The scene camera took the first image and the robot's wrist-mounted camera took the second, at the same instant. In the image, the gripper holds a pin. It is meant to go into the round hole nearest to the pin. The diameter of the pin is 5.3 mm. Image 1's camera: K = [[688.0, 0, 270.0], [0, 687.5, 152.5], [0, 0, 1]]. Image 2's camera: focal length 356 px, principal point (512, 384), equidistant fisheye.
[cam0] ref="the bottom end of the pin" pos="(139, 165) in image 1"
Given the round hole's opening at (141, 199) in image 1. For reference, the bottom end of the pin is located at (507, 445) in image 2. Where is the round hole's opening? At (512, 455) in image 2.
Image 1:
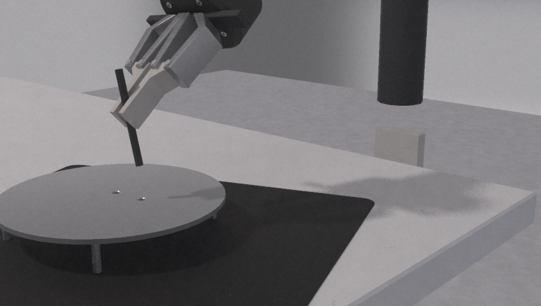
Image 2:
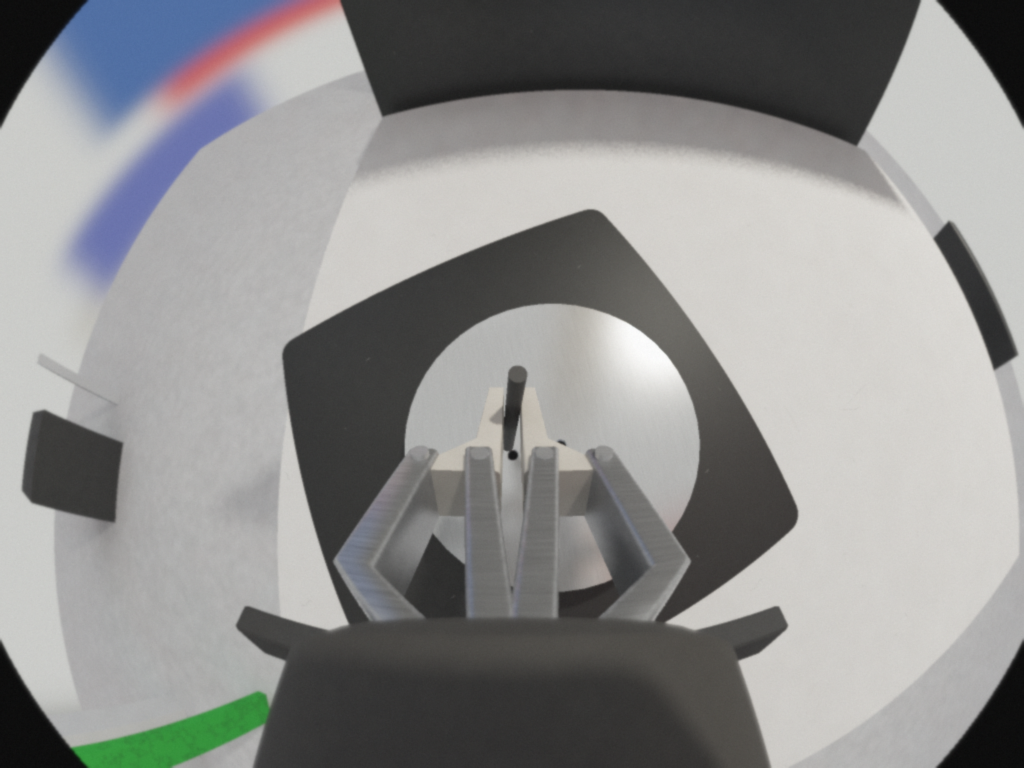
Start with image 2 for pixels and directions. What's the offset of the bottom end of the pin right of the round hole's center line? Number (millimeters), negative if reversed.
0.0
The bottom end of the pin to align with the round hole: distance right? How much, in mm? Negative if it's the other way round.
0.0
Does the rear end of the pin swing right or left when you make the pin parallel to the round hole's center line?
left
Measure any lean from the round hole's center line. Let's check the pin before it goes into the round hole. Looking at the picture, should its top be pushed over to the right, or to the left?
Left
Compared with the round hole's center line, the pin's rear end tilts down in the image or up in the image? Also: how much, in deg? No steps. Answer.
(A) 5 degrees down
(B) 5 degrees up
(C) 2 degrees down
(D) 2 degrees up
B
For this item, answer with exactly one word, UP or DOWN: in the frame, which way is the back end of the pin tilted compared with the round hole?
UP
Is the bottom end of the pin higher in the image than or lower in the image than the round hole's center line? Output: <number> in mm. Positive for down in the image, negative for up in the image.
0.1
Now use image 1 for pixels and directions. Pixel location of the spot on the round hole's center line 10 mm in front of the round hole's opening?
(140, 185)
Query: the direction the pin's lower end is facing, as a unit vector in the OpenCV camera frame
[0.16, 0.96, 0.23]
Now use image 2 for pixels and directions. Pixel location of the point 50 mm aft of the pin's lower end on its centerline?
(514, 399)
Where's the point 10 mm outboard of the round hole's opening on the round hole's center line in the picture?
(510, 451)
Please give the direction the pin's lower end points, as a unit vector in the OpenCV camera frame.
[-0.05, 0.45, 0.89]
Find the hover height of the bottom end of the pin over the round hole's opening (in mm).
24.3 mm
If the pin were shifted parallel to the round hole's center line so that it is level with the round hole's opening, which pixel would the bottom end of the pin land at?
(512, 455)
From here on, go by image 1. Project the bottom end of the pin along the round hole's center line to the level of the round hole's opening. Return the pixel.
(141, 199)
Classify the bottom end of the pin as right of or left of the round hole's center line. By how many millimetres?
right, 0.1 mm
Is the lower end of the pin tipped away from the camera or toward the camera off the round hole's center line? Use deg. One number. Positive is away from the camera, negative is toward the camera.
-4
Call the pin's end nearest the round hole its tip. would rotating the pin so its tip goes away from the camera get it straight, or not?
yes
